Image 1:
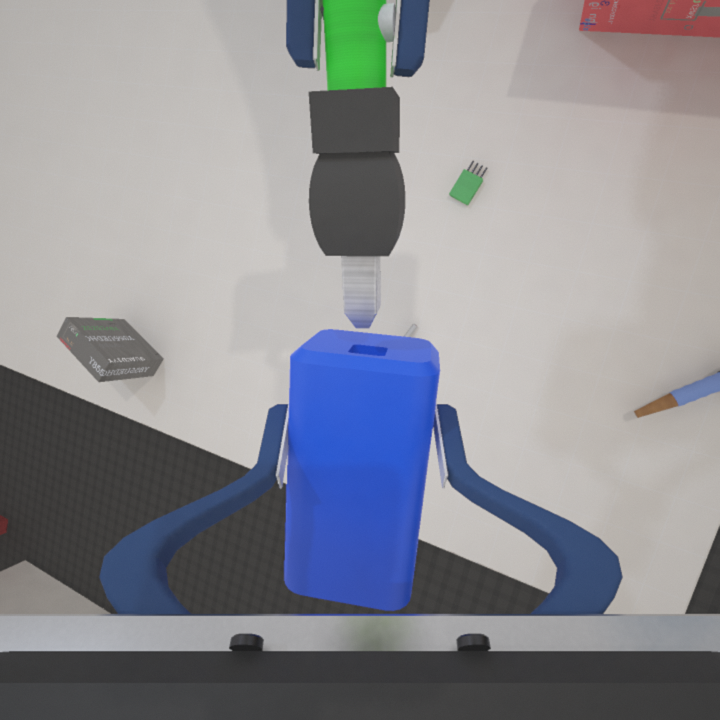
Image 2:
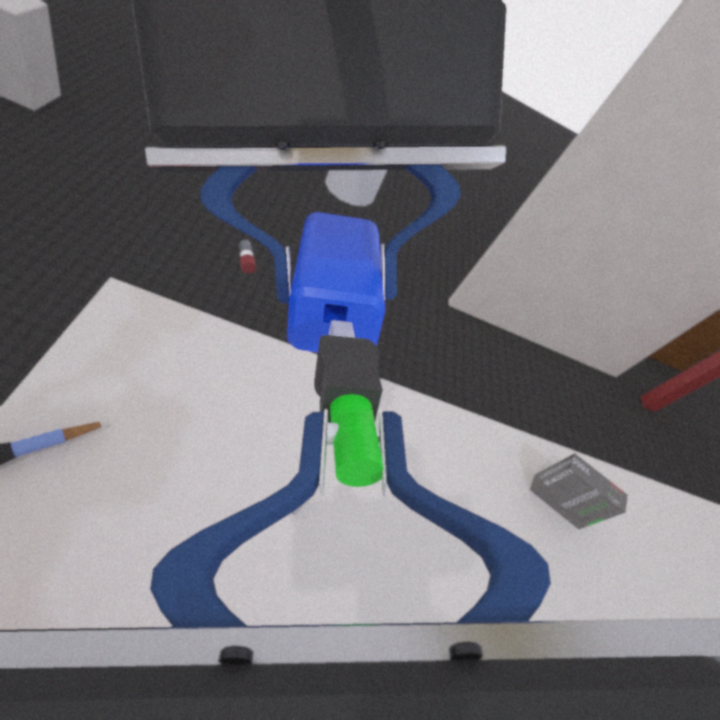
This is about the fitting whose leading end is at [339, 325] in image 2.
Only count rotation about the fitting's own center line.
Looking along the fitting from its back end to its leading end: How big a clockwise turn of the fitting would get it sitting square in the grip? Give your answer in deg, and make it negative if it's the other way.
-9

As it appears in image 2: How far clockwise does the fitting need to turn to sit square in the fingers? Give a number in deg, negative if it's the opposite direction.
-9

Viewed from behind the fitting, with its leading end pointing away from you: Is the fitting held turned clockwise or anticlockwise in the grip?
clockwise
